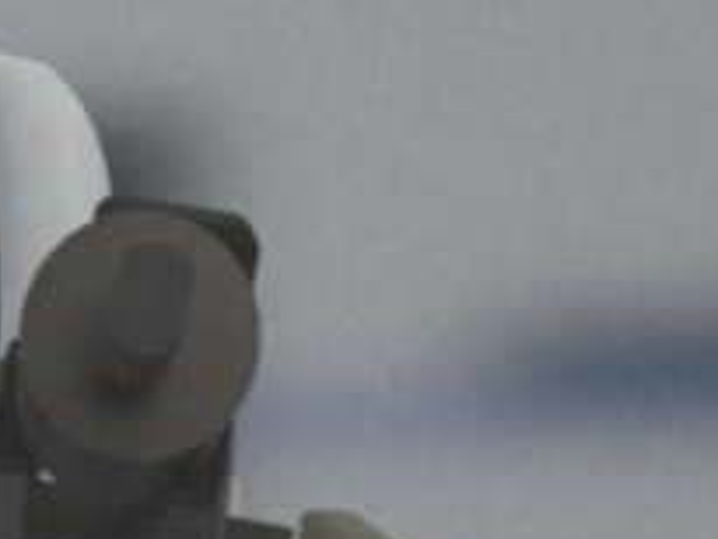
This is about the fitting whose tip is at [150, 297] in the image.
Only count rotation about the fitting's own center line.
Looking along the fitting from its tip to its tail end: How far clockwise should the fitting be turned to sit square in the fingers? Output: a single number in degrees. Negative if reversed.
-1
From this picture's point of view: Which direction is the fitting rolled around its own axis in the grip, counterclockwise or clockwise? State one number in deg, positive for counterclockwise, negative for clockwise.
-1
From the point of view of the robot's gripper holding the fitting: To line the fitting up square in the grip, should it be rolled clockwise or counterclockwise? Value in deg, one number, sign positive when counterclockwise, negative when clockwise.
-1
